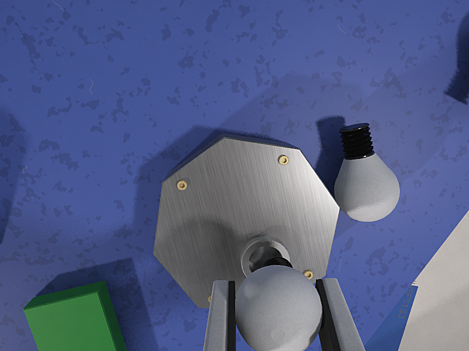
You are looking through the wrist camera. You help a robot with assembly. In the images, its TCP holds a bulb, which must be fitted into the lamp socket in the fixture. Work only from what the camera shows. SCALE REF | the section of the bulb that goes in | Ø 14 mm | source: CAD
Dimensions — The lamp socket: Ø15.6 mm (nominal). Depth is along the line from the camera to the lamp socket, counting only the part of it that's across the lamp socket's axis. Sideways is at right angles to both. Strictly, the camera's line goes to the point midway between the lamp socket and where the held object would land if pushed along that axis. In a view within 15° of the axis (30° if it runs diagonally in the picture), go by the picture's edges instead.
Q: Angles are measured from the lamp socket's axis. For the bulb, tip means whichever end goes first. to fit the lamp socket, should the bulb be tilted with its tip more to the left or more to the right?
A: left
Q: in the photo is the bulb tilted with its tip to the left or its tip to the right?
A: right
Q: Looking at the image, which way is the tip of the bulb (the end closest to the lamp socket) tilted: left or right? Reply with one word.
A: right
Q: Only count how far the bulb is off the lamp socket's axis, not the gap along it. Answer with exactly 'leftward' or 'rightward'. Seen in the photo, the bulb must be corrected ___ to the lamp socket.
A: leftward
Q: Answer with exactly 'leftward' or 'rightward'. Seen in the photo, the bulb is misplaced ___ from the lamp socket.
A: rightward
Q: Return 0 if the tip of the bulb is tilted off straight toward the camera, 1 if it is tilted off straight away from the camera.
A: 1
